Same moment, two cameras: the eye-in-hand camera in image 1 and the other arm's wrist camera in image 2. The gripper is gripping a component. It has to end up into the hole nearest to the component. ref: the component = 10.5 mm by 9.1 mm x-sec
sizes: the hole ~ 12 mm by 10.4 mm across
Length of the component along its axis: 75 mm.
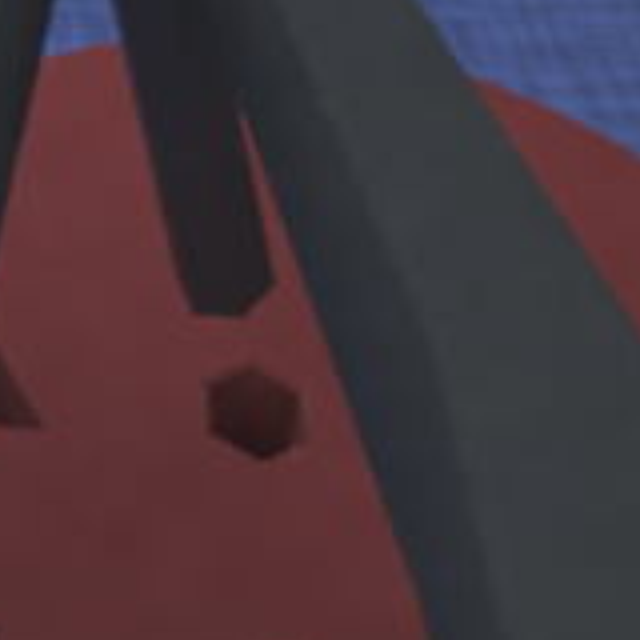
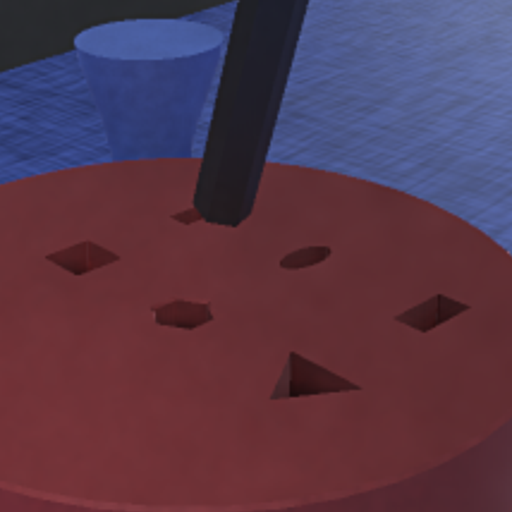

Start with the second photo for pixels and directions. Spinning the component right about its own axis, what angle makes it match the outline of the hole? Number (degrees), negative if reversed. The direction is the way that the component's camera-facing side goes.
-16

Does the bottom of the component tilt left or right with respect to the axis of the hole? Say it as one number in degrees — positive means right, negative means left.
-10

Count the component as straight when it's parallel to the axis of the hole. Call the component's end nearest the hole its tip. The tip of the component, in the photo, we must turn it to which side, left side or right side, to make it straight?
right

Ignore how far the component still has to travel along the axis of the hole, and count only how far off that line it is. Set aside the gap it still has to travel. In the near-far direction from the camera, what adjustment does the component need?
Move it farther from the camera.

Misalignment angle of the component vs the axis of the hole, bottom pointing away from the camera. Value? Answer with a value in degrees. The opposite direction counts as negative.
14

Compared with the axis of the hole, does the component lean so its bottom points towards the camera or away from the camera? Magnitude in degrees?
away, 14 deg

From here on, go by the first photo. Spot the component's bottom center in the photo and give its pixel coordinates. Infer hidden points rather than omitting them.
[226, 282]

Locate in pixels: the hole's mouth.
[257, 410]

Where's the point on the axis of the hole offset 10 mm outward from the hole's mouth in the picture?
[270, 345]

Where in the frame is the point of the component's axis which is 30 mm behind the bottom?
[174, 53]

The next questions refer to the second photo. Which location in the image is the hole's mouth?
[183, 311]

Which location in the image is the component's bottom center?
[221, 209]

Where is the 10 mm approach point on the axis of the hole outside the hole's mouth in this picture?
[183, 264]

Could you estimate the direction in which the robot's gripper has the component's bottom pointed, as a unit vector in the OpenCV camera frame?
[-0.12, 0.73, 0.67]

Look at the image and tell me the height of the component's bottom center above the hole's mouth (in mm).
22.1 mm

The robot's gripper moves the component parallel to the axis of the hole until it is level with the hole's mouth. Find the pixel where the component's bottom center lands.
[220, 318]

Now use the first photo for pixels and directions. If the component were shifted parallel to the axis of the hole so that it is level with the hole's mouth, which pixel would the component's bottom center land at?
[199, 432]
